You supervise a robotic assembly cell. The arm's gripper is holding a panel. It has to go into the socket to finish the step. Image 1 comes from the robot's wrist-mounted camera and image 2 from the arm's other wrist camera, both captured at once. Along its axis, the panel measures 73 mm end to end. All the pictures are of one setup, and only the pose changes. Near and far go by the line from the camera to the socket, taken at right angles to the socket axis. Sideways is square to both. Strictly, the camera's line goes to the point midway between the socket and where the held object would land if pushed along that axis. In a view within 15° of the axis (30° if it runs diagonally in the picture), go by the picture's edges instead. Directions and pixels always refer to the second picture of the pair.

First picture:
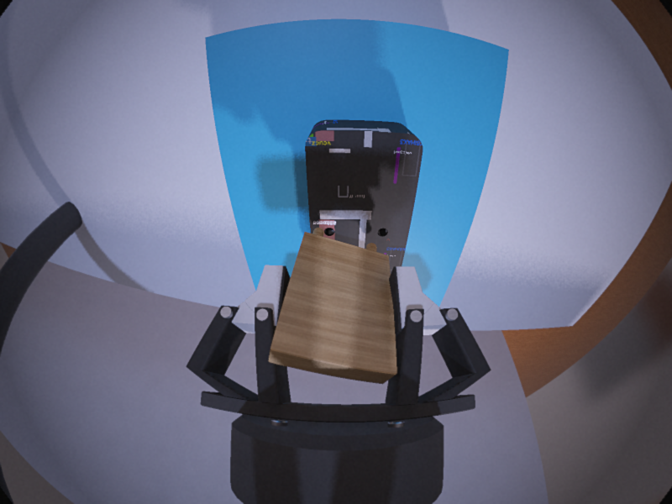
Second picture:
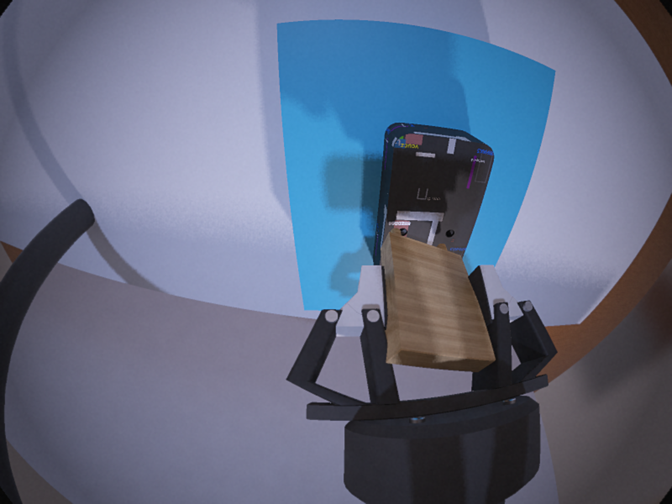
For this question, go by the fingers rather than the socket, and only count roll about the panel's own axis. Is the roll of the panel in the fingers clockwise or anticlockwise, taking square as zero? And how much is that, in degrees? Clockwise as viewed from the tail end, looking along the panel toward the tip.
Clockwise, 16 degrees

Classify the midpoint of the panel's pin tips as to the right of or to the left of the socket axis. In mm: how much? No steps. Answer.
Left, 5.5 mm

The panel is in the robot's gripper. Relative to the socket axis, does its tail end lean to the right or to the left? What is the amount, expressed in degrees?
Left, 4 degrees

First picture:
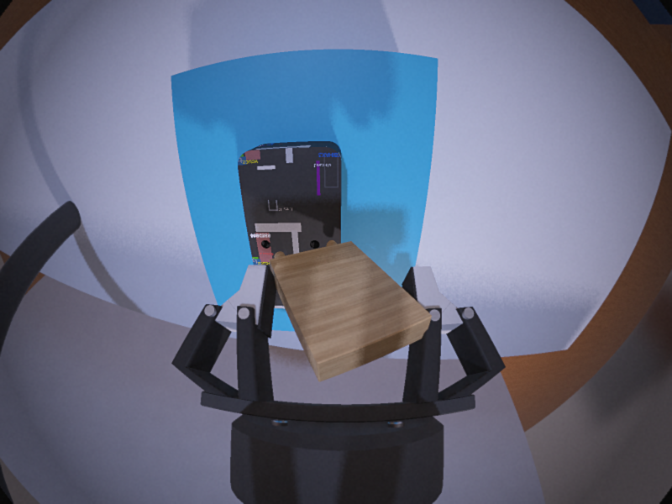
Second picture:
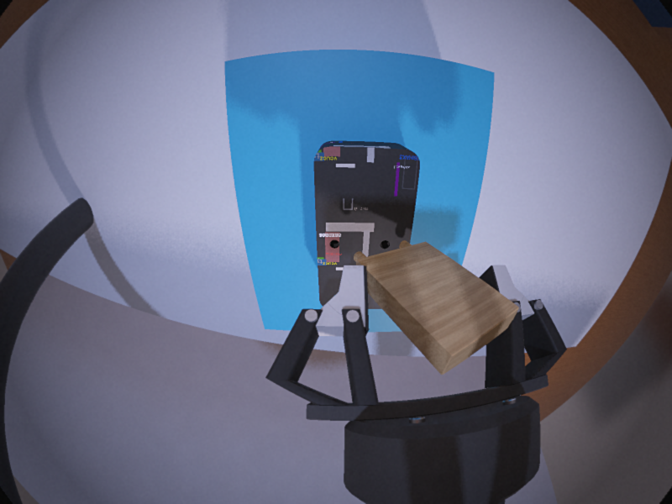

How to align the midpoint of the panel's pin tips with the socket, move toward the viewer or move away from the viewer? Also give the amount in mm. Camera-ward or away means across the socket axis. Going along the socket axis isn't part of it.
Away, 0.1 mm

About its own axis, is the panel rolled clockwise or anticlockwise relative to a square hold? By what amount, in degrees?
0 degrees

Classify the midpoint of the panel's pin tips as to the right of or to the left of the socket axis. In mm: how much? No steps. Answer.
Right, 11.1 mm

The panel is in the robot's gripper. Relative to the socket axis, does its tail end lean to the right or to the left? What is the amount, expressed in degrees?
Right, 25 degrees

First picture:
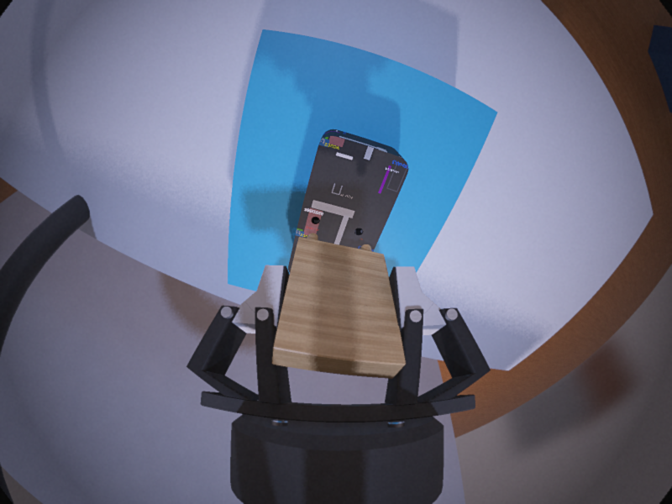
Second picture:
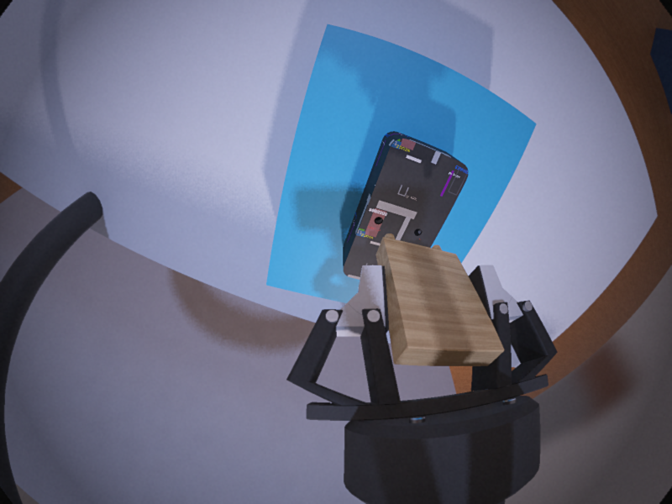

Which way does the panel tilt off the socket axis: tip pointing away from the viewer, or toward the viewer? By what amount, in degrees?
0 degrees

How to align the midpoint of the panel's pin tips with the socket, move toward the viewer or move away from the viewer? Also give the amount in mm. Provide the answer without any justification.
Away, 5.3 mm

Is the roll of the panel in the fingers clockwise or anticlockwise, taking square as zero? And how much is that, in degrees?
Clockwise, 13 degrees

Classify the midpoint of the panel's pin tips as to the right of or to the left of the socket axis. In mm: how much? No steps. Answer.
Right, 4.5 mm

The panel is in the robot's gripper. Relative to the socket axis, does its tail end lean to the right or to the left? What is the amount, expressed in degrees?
0 degrees

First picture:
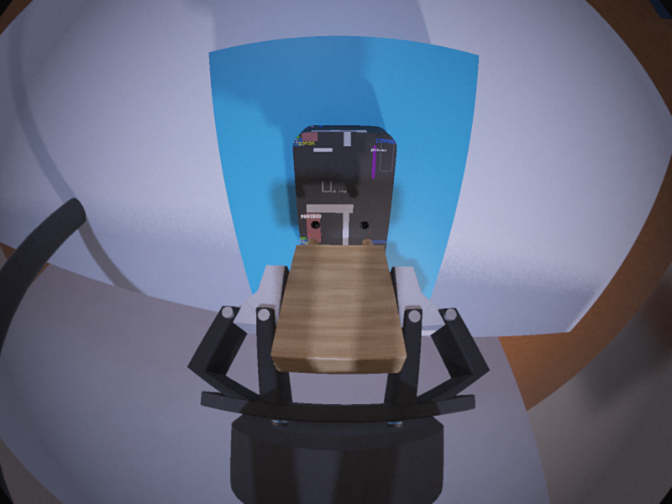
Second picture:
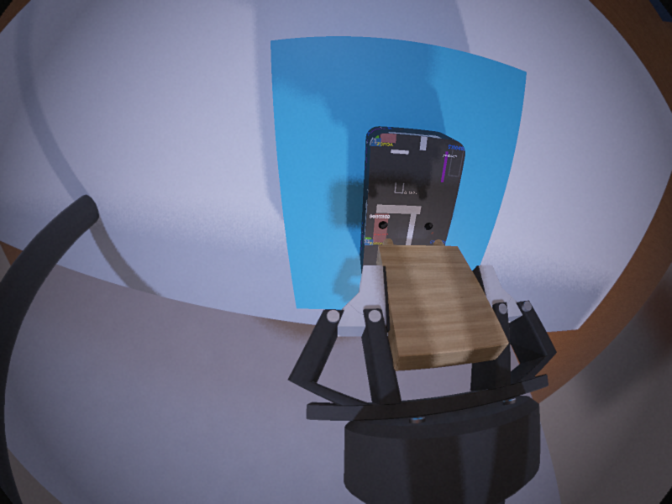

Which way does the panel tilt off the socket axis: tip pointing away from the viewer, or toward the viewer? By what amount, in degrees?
0 degrees

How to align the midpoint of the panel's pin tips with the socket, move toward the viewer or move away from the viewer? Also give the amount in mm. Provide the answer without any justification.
0.0 mm

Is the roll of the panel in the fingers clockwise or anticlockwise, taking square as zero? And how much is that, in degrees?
0 degrees

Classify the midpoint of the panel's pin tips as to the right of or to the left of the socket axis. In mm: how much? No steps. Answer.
0.0 mm

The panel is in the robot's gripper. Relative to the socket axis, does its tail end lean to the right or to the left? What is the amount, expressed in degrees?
0 degrees

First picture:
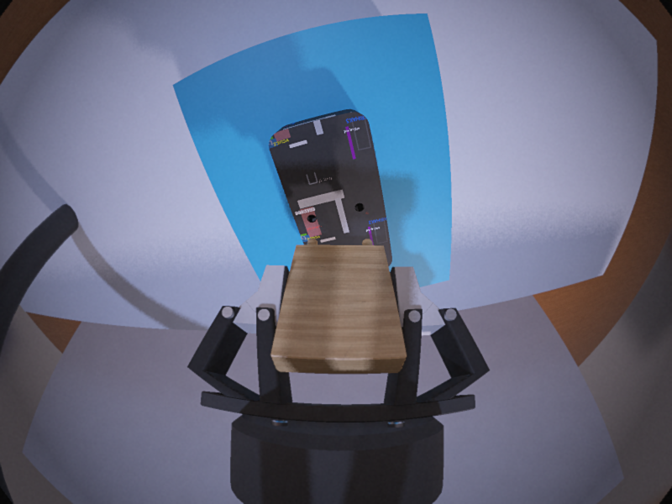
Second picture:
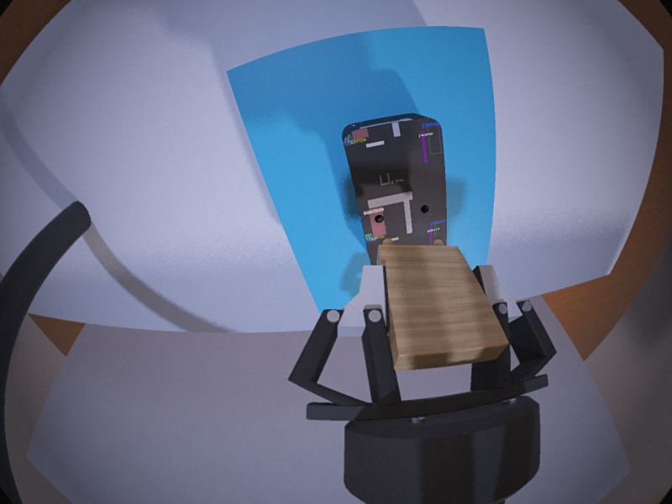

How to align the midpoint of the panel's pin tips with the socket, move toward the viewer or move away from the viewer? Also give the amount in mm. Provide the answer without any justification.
Toward, 6.4 mm

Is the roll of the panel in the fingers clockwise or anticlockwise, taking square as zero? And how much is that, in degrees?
0 degrees

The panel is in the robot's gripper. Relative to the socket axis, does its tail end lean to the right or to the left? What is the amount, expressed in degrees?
Left, 3 degrees

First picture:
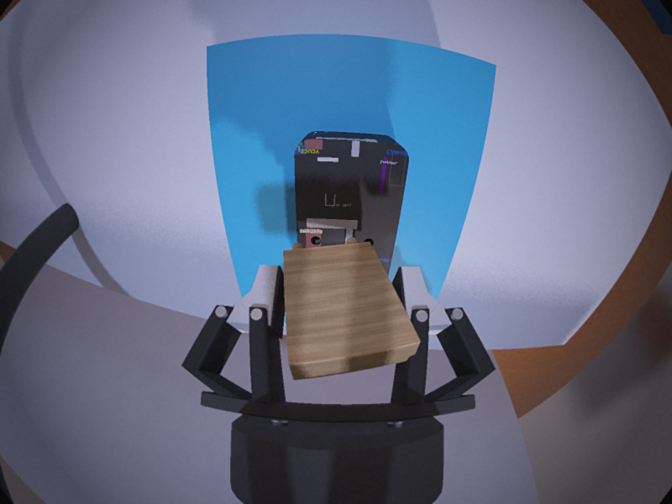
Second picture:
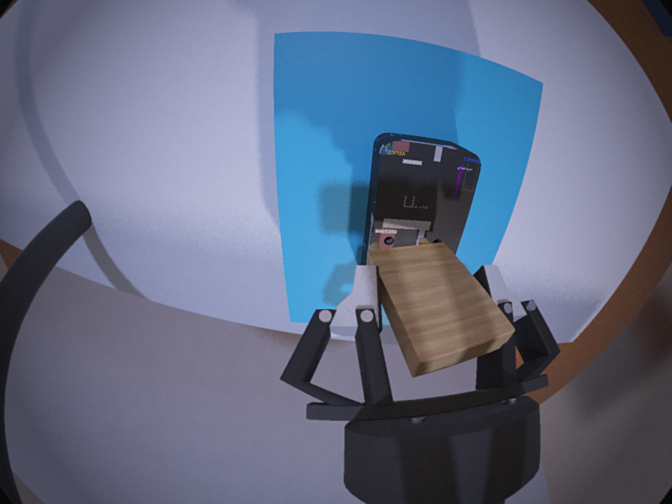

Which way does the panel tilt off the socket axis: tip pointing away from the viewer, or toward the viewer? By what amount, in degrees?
Toward, 5 degrees

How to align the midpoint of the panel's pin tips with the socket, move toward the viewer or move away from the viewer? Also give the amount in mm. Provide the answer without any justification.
Away, 5.4 mm

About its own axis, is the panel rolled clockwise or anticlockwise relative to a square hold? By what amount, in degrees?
0 degrees

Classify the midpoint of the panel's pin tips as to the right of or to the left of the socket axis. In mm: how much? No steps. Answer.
Left, 8.1 mm

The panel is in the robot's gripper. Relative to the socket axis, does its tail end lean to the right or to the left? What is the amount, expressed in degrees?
Right, 10 degrees
